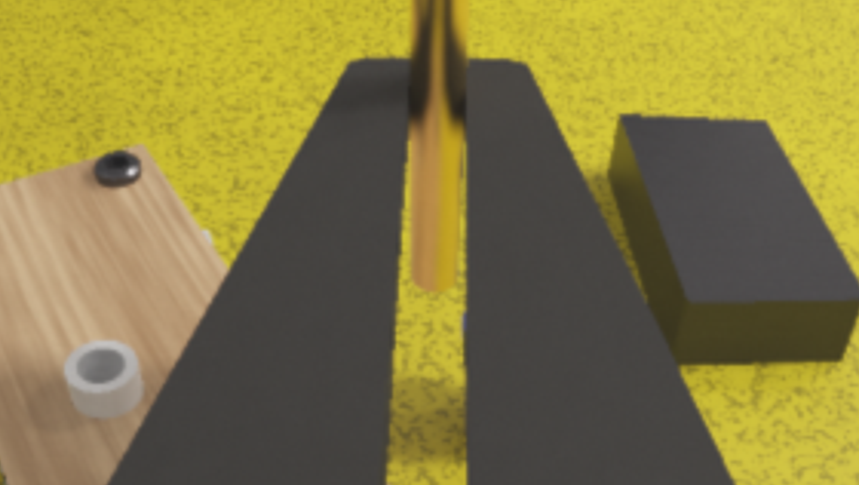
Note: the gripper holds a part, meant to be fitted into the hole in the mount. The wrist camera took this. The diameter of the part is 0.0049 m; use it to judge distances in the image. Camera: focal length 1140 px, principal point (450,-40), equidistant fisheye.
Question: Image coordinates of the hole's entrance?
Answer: (100,365)

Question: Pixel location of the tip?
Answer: (434,273)

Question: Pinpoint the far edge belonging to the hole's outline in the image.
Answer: (101,348)

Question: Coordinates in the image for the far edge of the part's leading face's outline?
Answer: (429,255)

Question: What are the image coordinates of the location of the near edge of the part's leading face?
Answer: (439,292)

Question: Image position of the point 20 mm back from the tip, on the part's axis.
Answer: (436,134)

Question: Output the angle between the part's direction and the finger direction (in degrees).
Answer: 80

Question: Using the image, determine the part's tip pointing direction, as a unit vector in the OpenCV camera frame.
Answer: [-0.02, 0.81, 0.58]

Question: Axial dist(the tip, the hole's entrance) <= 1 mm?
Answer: No

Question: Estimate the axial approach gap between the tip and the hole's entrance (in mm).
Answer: 9

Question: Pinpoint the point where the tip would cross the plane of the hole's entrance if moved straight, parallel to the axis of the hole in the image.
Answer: (434,335)

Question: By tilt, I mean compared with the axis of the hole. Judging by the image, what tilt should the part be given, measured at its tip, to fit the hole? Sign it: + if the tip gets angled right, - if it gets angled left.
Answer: -2°

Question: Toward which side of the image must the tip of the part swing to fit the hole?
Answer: Left

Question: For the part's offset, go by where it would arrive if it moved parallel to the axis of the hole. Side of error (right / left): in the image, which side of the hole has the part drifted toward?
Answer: Right

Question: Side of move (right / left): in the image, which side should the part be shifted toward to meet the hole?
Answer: Left

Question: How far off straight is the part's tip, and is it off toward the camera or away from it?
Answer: 10°, away from the camera

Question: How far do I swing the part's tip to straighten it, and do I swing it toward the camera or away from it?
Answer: 10°, toward the camera
